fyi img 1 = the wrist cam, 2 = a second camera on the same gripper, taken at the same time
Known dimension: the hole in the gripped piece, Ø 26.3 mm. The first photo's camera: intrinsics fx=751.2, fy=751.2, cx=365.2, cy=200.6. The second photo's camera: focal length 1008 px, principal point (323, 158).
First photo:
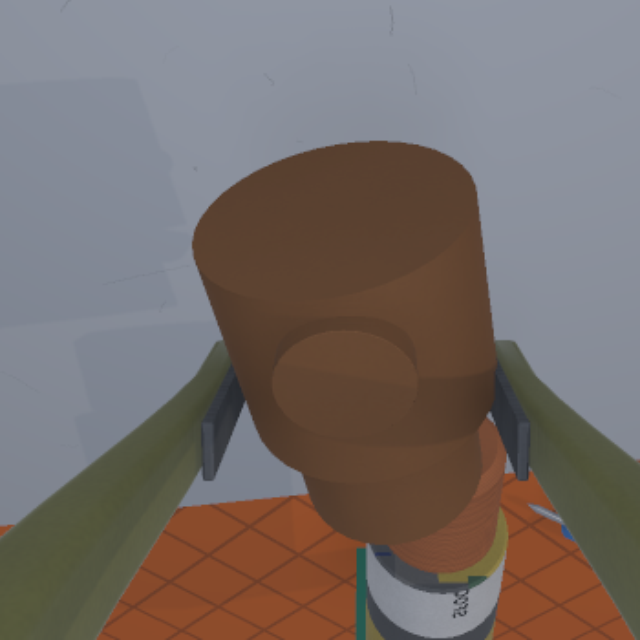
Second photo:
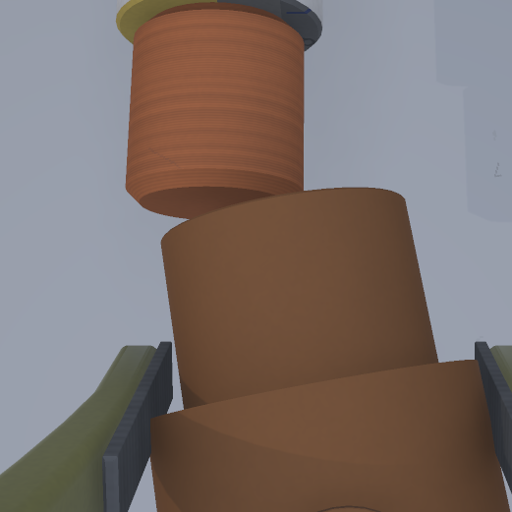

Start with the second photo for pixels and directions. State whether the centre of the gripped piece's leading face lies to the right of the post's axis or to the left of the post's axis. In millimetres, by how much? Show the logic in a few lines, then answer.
Leading end at (283, 222), post at (214, 204)
Gap along the axis ≈ 4.8 mm
Pushed straight on, it lands at (284, 187)
Its miss has a component of 69.1 px to the right
Scale that way ≈ 7.19 px/mm
Offset = 69.1 / 7.19 = 9.6 mm
=> 9.6 mm right
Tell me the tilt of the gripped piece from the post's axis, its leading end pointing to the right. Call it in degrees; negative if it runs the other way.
-10
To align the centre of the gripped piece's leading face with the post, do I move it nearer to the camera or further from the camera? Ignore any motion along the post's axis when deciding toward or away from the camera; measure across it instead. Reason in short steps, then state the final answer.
The second photo: leading end at (283, 222), post at (214, 204)
The first photo: leading end at (393, 465), post at (443, 440)
Let g be the gap along the axis, d the offset away from the second photo's camera, and s the offset to the right in the second photo
s ≈ 9.6 mm
In the second photo it looks 2.1 mm out along the axis: 0.97 g + 0.23 d - 0.01 s = 2.1
In the first photo it looks -5.5 mm out along the axis: 0.66 g + 0.75 d - 0.06 s = -5.5
Solving: g = 4.8 mm, d = -10.8 mm
=> further
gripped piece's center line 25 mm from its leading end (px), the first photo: (370, 367)
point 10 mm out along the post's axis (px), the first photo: (446, 404)
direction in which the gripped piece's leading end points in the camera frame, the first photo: [0.18, 0.84, 0.51]
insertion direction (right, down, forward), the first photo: [0.00, 0.85, 0.52]
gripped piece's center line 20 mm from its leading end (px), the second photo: (309, 373)
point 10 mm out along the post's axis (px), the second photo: (212, 273)
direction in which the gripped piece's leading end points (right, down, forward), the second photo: [-0.18, -0.95, 0.26]
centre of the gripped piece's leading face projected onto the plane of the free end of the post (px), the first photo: (393, 482)
